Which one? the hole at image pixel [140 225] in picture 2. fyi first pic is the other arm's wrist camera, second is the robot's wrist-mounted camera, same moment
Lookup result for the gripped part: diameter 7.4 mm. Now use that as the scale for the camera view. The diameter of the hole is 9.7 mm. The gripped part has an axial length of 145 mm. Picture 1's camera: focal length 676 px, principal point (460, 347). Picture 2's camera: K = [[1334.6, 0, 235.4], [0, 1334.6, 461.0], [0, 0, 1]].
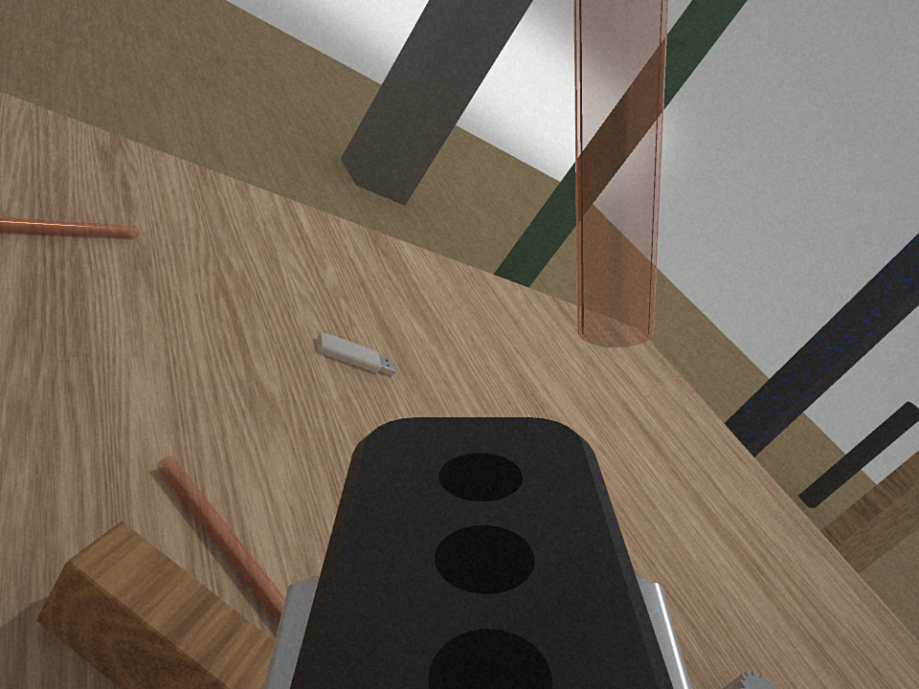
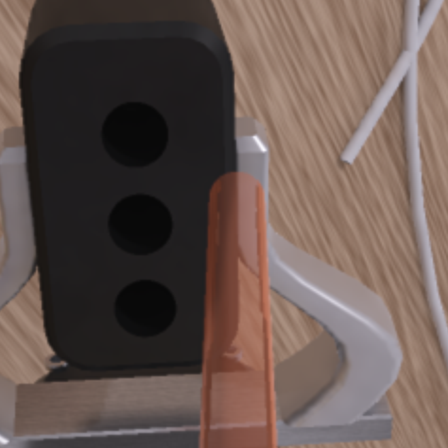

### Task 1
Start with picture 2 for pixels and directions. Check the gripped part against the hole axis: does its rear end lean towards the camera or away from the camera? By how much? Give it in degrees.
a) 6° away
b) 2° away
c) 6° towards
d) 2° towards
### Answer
b
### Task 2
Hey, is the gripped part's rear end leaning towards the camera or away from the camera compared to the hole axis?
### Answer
Away
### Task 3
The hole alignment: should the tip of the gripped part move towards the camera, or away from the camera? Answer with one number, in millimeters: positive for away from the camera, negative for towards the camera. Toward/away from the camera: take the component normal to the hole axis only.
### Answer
+9.0
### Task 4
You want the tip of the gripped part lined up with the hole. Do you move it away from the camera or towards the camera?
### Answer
Away
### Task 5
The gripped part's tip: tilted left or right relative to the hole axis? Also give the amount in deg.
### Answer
Right, 5°
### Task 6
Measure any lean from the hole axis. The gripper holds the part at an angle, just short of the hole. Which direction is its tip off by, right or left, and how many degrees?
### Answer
Right, 5 degrees
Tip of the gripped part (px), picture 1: (615, 330)
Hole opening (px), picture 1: (484, 557)
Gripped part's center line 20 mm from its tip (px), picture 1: (618, 121)
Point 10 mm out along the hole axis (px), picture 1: (486, 470)
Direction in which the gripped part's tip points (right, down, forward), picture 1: [0.09, 0.89, 0.44]
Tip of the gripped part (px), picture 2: (237, 198)
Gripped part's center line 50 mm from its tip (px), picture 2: (238, 384)
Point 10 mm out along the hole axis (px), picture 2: (142, 249)
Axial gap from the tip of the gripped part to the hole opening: 19.5 mm
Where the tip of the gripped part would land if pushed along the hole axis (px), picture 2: (225, 152)
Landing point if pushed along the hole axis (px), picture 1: (599, 492)
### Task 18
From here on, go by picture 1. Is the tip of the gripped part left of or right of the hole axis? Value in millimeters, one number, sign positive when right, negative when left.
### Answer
+11.3
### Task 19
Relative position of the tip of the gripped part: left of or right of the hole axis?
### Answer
Right
